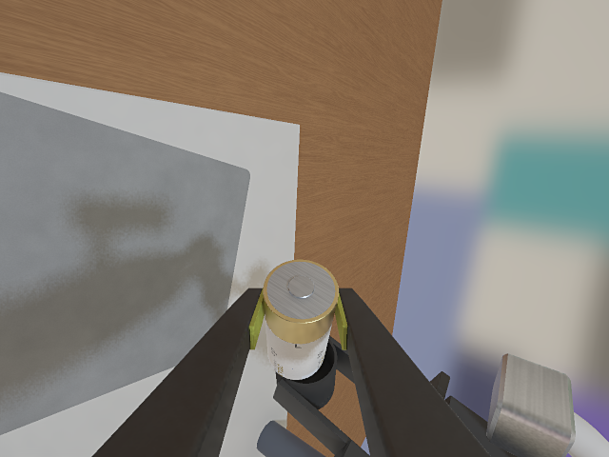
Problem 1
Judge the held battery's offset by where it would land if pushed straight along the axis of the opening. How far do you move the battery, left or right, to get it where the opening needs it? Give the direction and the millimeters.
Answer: 5 mm right
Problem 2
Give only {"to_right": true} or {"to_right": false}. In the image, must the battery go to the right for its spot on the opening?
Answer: {"to_right": true}
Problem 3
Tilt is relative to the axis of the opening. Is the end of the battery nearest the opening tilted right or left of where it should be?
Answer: left
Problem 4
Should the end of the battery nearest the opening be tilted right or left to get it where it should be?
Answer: right
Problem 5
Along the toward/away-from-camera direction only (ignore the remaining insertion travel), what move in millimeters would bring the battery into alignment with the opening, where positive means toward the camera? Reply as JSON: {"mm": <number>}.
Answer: {"mm": 1}
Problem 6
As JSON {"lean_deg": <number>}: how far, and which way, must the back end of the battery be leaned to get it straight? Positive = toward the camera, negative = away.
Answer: {"lean_deg": -11}
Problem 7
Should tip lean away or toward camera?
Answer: toward
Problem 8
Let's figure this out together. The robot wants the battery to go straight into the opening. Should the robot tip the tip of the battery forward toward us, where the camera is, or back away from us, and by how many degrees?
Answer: Forward toward us, 11 degrees.
